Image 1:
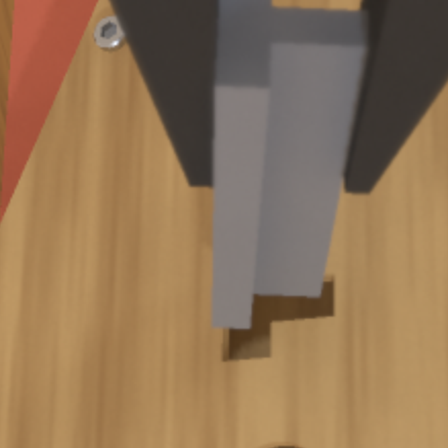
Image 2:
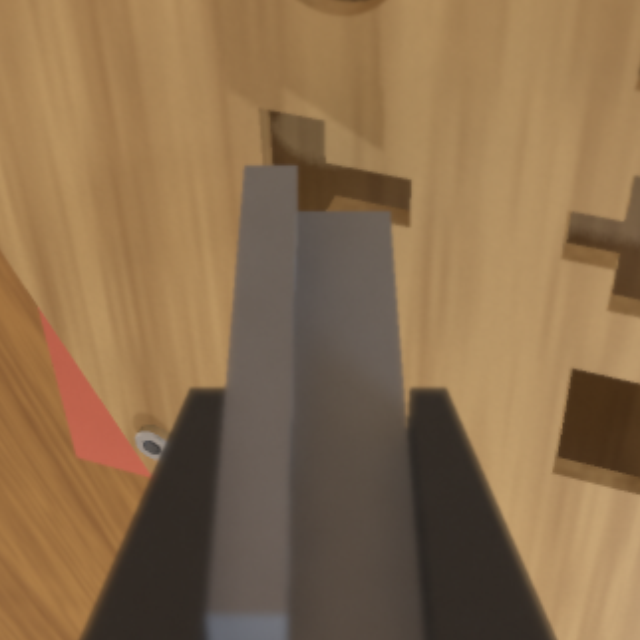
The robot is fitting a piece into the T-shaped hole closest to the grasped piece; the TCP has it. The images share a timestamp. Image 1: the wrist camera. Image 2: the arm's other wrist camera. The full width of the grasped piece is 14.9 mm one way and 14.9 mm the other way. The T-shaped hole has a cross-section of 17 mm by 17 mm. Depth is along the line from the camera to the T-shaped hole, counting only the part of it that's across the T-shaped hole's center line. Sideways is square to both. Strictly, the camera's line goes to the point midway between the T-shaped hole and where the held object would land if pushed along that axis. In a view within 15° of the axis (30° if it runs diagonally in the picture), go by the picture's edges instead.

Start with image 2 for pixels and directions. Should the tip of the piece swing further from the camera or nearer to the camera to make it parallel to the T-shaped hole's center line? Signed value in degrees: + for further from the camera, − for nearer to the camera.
-14

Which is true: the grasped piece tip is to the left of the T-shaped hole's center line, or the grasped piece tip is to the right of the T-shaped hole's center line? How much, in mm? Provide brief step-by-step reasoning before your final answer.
Tip at (318, 228), T-shaped hole at (335, 188)
Gap along the axis ≈ 7.4 mm
Pushed straight in, it lands at (341, 187)
Its miss has a component of 4.1 px to the right
Scale that way ≈ 9.24 px/mm
Offset = 4.1 / 9.24 = 0.4 mm
Final answer: right, 0.4 mm

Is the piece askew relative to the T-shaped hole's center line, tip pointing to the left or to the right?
left

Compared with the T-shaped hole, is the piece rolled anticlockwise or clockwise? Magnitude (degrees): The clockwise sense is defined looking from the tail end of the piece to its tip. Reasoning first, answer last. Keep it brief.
Across its tip, its midline runs from (247, 228) to (389, 228)
Matched to the T-shaped hole, that would run from (247, 229) to (389, 228)
So it's rolled about 0°
Final answer: 0 deg

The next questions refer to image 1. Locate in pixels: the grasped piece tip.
(267, 280)

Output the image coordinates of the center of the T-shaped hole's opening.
(278, 300)

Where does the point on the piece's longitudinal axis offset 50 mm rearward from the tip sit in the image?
(288, 72)

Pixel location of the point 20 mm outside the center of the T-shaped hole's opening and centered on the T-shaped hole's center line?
(233, 252)

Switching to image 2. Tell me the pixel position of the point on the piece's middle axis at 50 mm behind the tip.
(318, 596)

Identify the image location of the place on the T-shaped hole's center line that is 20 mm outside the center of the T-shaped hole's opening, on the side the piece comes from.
(268, 307)

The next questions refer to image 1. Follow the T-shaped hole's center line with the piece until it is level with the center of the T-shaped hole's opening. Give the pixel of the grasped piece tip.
(282, 297)

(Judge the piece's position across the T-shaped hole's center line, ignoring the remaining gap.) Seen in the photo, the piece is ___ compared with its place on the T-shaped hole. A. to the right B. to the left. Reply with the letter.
A

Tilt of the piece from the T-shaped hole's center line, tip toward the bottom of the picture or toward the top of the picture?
down

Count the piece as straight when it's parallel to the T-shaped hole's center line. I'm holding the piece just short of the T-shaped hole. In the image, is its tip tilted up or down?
Down

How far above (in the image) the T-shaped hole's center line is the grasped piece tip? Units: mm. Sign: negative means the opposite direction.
0.4

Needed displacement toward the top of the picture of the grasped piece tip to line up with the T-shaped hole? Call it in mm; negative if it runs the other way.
-0.4

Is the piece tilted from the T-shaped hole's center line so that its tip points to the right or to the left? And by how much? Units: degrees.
left, 20 deg
